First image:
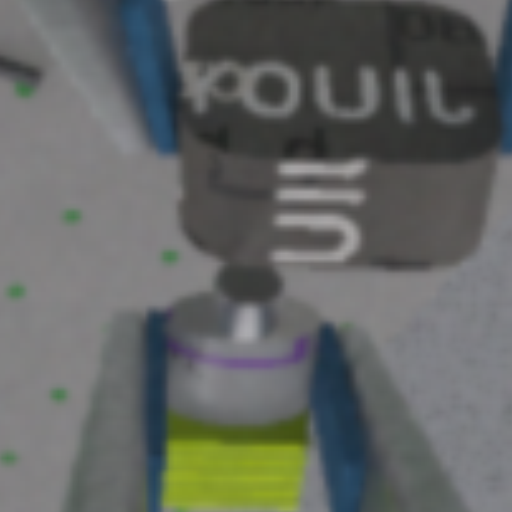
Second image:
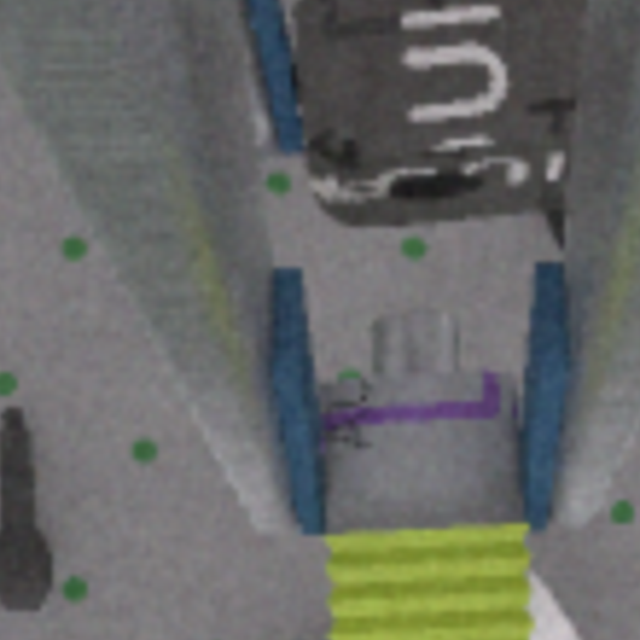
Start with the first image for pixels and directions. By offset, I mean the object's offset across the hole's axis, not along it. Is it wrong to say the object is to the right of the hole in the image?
Yes

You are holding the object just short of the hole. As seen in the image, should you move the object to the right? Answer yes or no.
Yes

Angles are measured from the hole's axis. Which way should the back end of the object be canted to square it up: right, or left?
It should be canted right.

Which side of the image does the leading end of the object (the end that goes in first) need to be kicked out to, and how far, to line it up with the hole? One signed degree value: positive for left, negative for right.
3°

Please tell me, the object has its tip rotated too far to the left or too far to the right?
Too far to the right.

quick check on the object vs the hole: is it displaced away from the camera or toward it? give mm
toward the camera, 1.6 mm

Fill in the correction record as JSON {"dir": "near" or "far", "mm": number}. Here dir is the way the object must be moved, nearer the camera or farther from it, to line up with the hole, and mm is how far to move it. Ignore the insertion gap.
{"dir": "far", "mm": 1.6}

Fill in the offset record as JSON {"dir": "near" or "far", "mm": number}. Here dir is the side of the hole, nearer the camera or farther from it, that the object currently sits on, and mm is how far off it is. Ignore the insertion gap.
{"dir": "near", "mm": 1.6}
